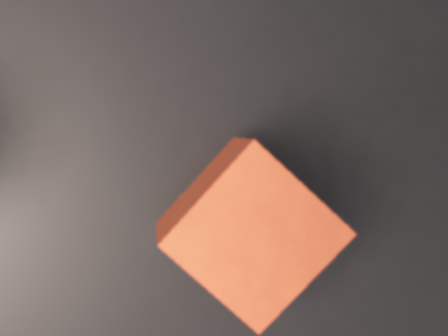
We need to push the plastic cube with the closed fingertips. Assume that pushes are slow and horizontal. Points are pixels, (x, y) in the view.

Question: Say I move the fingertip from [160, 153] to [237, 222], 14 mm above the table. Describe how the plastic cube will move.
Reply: It slides along with almost no turn.
